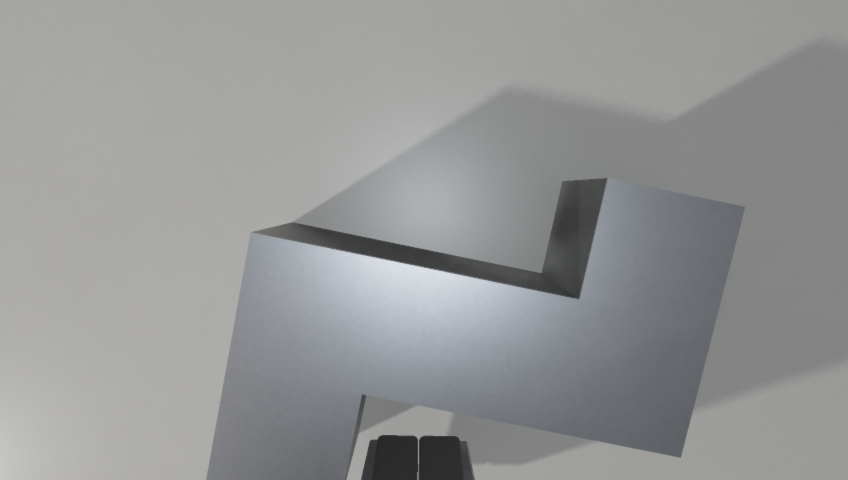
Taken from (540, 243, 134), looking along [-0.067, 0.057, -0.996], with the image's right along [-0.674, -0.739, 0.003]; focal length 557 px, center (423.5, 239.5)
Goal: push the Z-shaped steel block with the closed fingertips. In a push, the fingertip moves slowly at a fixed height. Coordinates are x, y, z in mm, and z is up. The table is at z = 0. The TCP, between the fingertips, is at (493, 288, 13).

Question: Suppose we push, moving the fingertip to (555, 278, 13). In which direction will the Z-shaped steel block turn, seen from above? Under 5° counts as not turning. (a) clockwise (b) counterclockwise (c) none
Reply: a
